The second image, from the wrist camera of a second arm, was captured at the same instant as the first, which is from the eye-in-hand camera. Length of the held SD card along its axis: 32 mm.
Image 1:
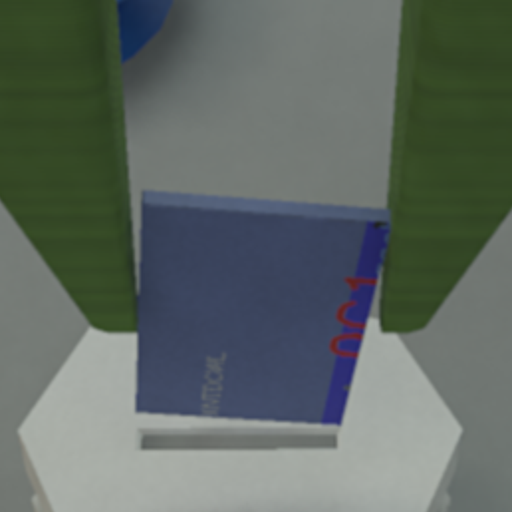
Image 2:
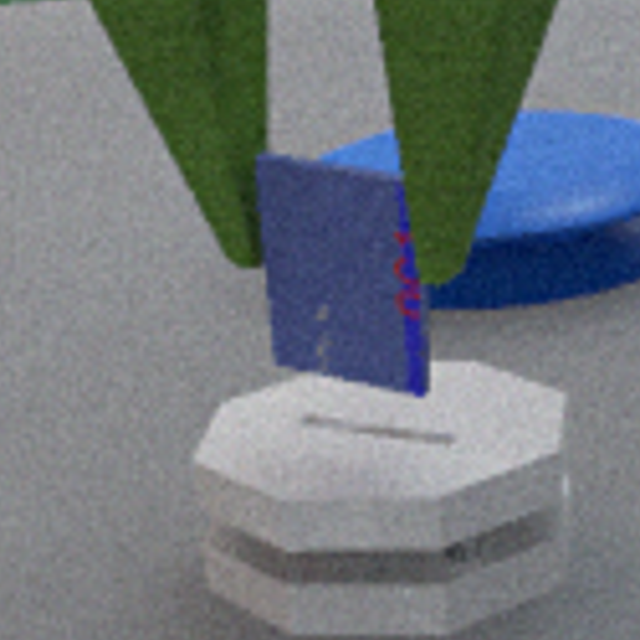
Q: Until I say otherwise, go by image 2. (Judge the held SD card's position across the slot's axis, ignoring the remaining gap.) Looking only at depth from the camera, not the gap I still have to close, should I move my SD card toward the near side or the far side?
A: Toward the far side.
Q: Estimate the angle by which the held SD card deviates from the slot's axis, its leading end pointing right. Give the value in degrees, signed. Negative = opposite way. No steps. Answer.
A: -1
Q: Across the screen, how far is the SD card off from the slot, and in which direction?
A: 3 mm to the left
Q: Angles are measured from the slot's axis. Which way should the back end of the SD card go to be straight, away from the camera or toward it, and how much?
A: Away from the camera, 9 degrees.
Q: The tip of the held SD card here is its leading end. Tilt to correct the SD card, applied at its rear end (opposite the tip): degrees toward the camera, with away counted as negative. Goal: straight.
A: -9°
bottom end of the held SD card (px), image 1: (238, 413)
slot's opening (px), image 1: (239, 438)
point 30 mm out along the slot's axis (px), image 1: (236, 239)
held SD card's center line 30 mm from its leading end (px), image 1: (265, 221)
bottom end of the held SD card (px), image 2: (351, 378)
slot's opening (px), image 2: (374, 429)
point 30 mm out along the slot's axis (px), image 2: (358, 226)
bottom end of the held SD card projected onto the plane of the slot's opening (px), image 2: (356, 443)
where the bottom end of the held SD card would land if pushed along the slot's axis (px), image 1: (239, 470)
